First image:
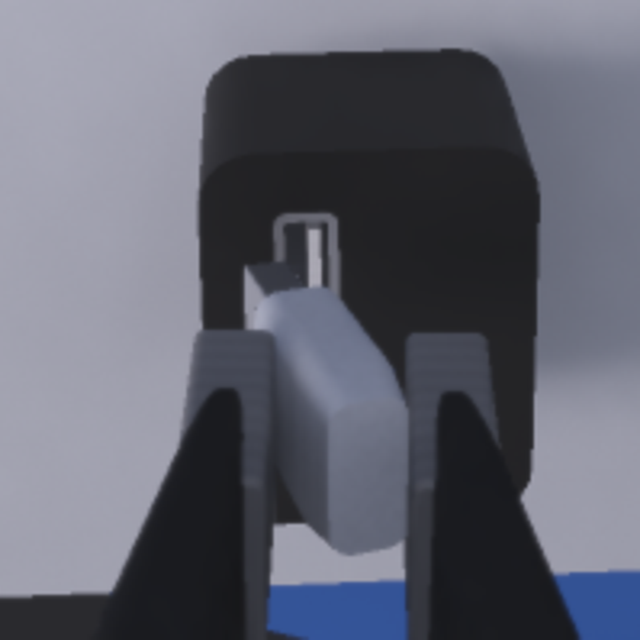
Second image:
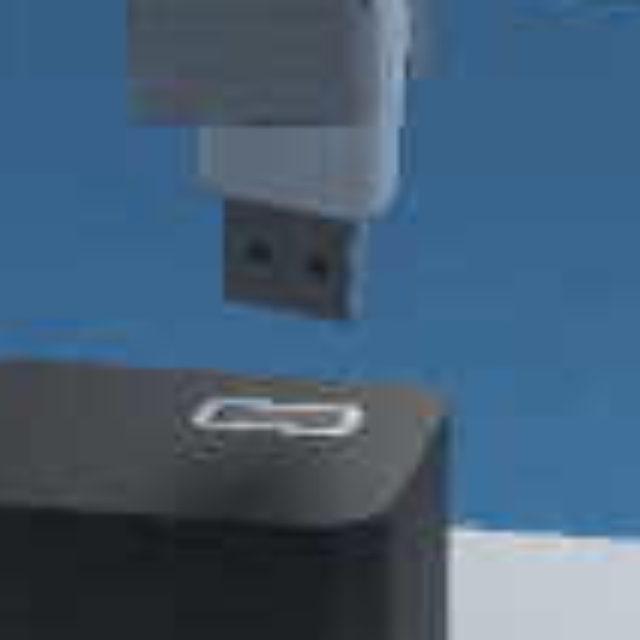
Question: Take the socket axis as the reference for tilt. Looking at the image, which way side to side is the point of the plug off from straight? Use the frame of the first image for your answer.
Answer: Left

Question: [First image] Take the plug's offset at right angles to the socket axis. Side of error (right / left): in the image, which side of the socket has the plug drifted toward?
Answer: Left

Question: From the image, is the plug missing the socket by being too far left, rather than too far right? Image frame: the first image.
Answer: Yes

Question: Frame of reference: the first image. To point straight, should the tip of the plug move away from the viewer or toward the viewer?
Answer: toward

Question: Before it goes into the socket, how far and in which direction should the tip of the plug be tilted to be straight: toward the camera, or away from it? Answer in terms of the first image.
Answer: 8° toward the camera

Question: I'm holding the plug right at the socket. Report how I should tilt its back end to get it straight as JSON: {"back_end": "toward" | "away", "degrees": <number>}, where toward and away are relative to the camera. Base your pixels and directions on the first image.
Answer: {"back_end": "away", "degrees": 8}
